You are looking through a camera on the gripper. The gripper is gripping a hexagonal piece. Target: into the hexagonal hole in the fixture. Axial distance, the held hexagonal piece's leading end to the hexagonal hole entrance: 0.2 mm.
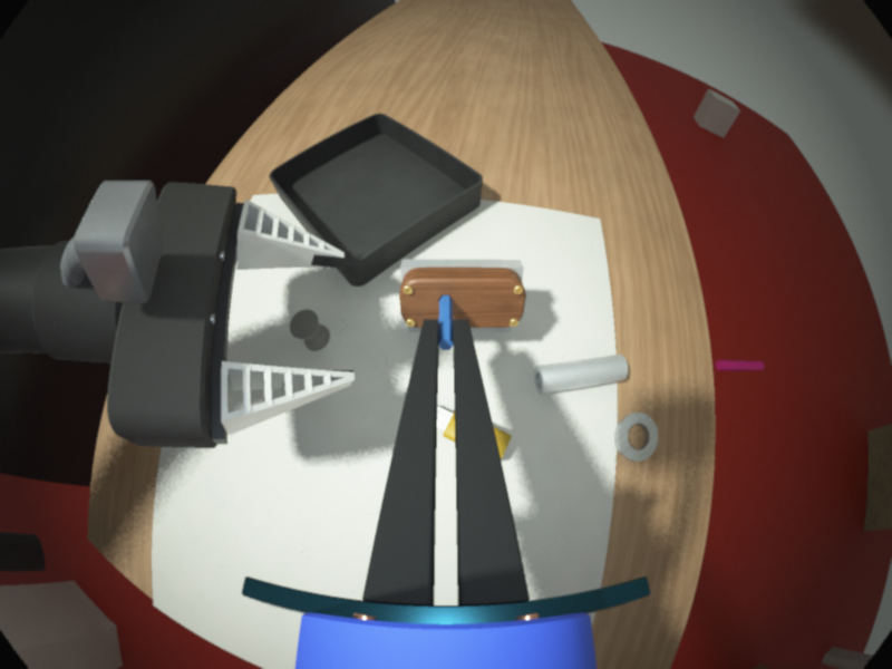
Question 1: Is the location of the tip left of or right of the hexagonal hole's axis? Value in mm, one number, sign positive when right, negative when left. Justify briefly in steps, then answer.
Tip at (446, 300), hexagonal hole at (445, 300)
Gap along the axis ≈ 0.2 mm
Pushed straight in, it lands at (446, 300)
Its miss has a component of 0.5 px right
Scale that way ≈ 1.83 px/mm
Offset = 0.5 / 1.83 = 0.3 mm
Answer: 0.3

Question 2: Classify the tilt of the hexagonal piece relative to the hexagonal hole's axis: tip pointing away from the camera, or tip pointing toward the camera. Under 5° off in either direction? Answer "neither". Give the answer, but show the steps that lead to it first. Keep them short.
If it were straight, the hexagonal piece would be seen about 32° from end-on
It's seen about 32° from end-on
Its rear end leans 32 - 32 = 0°
Answer: neither

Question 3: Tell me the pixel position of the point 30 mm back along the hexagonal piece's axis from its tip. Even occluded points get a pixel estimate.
(446, 334)

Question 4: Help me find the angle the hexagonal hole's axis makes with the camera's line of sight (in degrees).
32°

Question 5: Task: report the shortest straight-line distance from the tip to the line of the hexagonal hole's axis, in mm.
0.2 mm
